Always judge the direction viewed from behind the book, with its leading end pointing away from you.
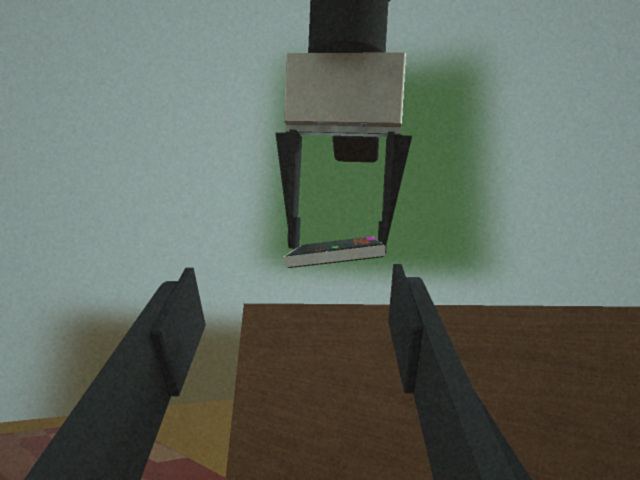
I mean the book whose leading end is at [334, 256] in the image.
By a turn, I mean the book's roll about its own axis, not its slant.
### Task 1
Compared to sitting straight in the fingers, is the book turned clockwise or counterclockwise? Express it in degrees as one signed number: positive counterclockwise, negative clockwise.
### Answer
-10
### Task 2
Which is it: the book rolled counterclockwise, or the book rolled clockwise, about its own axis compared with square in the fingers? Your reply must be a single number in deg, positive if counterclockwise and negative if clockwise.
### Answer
-10
